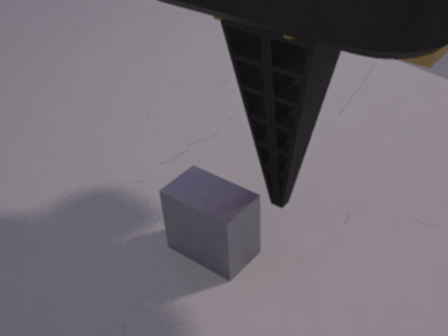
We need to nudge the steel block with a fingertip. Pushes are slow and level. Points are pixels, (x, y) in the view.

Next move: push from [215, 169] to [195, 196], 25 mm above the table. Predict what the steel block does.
It slides, and turns counterclockwise by about 20° (seen from above).
